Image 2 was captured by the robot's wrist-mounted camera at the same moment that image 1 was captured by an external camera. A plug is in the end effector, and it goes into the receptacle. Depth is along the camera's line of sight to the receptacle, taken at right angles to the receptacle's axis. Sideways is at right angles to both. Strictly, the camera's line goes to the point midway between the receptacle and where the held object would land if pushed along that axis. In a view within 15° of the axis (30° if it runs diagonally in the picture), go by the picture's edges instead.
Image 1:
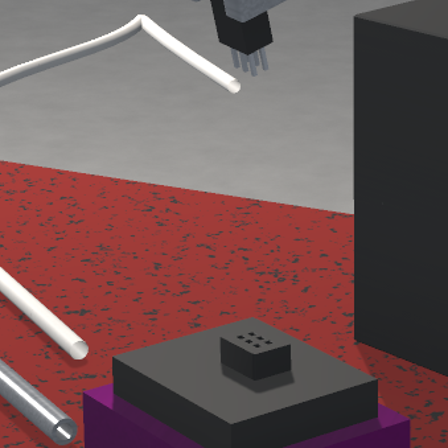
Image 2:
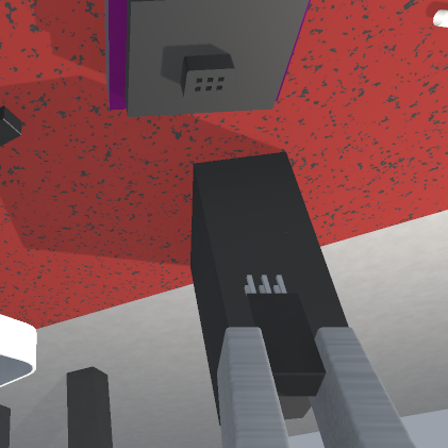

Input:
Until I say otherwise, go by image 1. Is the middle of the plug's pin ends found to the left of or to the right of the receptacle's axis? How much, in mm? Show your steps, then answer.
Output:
Tip at (251, 68), receptacle at (255, 339)
Gap along the axis ≈ 71.0 mm
Pushed straight in, it lands at (255, 339)
Its miss has a component of 0.3 px right
Scale that way ≈ 3.97 px/mm
Offset = 0.3 / 3.97 = 0.1 mm
So: right, 0.1 mm
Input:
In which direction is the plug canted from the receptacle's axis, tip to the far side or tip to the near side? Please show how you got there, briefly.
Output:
If it were straight, the plug would be seen about 75° from end-on
It's seen about 62° from end-on
Its rear end leans 75 - 62 = 13° to the near side, so its tip points to the far side
So: far side
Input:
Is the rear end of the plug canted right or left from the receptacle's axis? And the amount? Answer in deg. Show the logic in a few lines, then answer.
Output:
Tip at (251, 68)
10 mm back along its center line: (244, 32)
If it were straight, that would be at (250, 28)
The difference has a component of 6.8 px left
At about 4.13 px/mm, that's 6.8 / 4.13 = 1.6 mm
Its rear end leans asin(1.6 / 10) = 9° that way, so its tip points right
So: left, 9°
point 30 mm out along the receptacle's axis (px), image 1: (253, 227)
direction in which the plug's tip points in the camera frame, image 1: [0.20, 0.87, 0.45]
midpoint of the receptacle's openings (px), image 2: (209, 84)
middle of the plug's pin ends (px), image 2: (262, 281)
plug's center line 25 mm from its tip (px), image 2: (288, 370)
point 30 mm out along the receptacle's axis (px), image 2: (228, 154)
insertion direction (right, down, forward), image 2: [-0.07, -0.81, 0.58]
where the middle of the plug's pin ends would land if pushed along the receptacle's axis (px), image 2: (209, 84)
